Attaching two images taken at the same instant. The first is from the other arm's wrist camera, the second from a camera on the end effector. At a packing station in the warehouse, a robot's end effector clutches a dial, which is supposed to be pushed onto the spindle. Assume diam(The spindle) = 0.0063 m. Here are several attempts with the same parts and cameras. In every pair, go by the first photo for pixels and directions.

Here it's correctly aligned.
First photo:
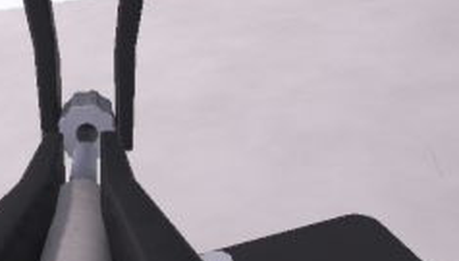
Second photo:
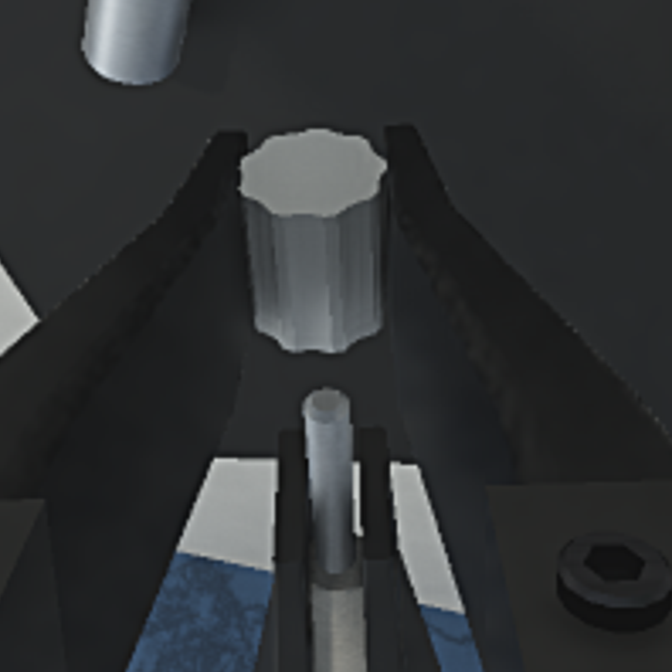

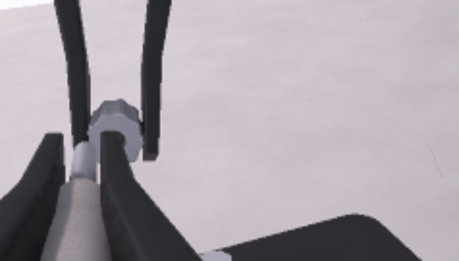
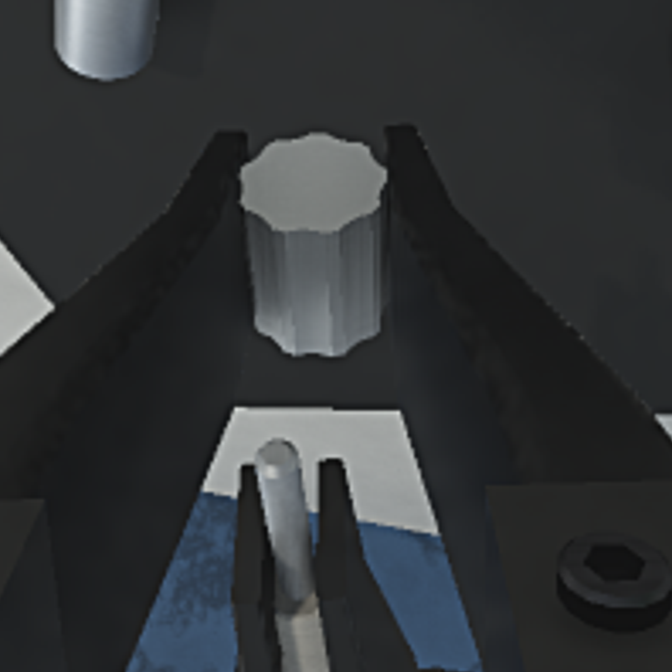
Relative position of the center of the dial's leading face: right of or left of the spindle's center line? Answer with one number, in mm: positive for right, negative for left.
8

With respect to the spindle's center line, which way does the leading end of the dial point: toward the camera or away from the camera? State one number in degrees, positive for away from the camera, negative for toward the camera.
0

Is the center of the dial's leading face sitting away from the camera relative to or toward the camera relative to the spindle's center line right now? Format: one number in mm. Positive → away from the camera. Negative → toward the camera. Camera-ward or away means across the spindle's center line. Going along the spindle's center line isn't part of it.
4

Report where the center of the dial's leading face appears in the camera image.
(115, 141)

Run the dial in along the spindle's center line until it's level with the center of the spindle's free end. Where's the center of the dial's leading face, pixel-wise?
(117, 168)

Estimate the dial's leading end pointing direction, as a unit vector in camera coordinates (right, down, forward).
[-0.04, 0.27, -0.96]

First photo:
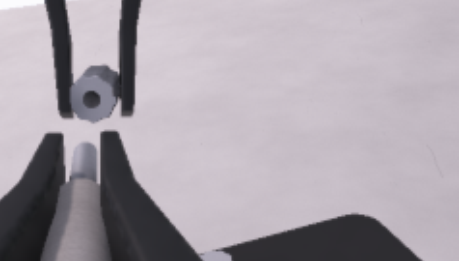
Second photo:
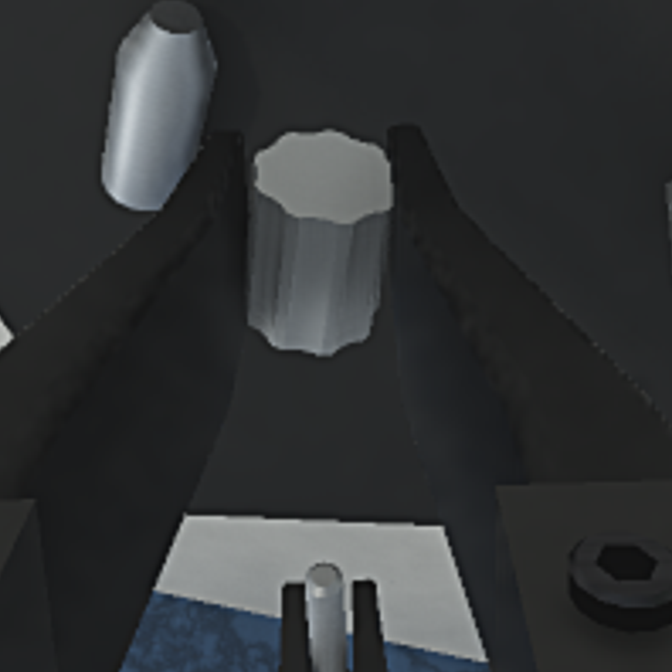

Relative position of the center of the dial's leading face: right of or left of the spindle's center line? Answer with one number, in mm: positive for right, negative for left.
1

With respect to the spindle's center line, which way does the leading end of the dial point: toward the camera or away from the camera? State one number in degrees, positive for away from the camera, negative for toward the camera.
2

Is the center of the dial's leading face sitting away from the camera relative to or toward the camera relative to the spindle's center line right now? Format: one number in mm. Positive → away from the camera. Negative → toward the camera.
-1

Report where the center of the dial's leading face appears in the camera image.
(91, 99)

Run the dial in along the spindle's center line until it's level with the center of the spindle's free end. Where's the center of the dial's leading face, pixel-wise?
(88, 148)

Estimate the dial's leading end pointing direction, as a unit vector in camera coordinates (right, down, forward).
[-0.16, 0.29, -0.94]

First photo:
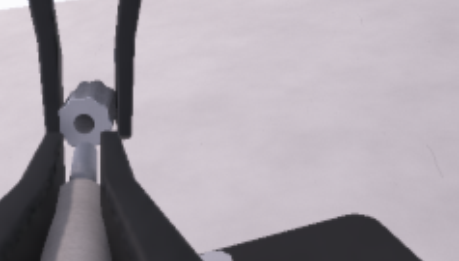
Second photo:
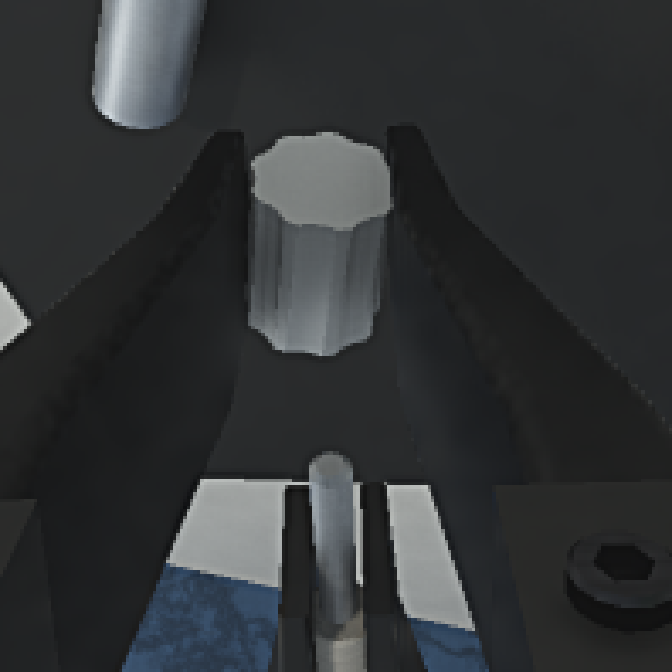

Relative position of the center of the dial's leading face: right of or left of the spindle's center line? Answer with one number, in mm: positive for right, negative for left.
-1

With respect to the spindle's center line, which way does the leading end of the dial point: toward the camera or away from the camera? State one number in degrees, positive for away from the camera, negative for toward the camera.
4

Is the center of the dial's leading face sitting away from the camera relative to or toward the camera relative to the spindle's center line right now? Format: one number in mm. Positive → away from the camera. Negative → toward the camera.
0

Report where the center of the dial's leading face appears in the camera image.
(84, 123)

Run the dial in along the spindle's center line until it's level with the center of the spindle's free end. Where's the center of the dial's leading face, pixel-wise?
(81, 153)

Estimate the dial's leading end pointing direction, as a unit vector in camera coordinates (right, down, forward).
[-0.13, 0.33, -0.94]

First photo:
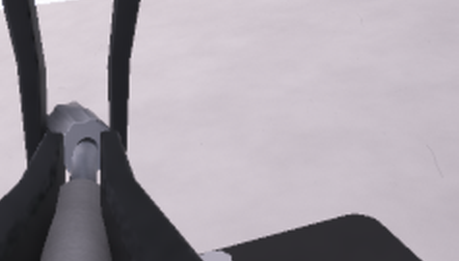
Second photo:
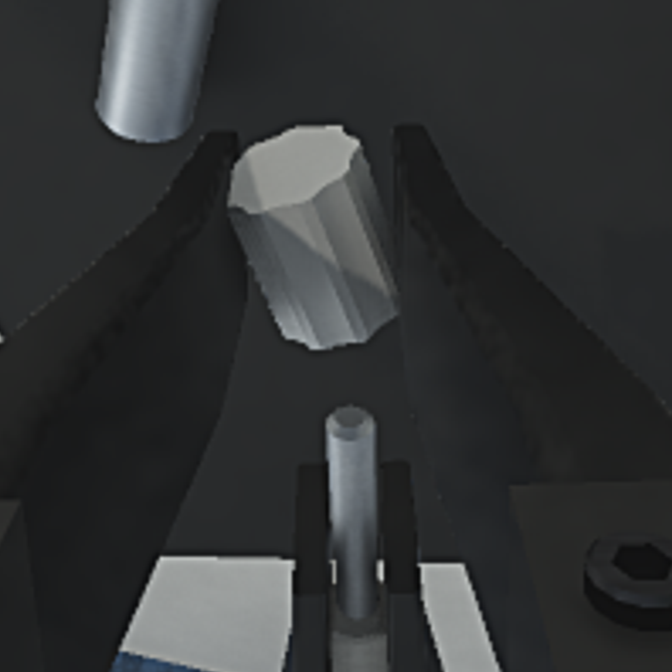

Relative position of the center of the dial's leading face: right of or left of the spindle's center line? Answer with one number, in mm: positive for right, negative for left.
0

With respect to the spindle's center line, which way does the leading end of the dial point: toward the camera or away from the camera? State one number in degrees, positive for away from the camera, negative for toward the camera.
0

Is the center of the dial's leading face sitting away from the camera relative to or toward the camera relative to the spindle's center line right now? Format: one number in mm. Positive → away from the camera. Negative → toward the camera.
4

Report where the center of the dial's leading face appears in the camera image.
(87, 148)

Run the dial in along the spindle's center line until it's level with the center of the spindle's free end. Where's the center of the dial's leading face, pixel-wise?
(85, 165)

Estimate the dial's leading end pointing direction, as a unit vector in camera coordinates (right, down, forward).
[0.28, 0.28, -0.92]

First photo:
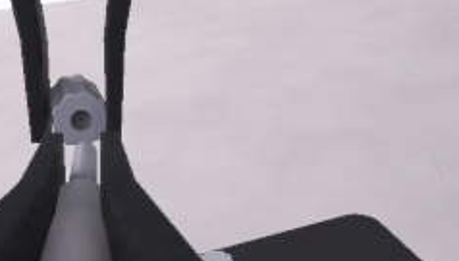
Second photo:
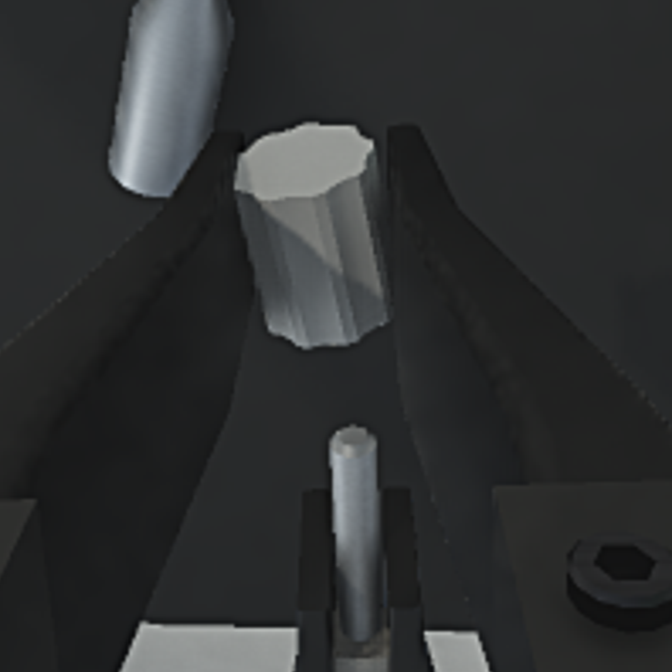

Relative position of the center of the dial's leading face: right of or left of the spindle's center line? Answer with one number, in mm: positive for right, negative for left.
-2

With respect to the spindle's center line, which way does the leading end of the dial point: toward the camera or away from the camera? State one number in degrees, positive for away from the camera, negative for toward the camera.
4

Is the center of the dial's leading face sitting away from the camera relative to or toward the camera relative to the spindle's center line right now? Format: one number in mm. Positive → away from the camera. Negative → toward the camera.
-2

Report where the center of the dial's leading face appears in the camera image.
(81, 120)

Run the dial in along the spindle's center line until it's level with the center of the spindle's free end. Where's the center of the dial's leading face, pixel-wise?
(78, 142)

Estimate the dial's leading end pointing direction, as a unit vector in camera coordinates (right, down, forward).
[0.14, 0.34, -0.93]
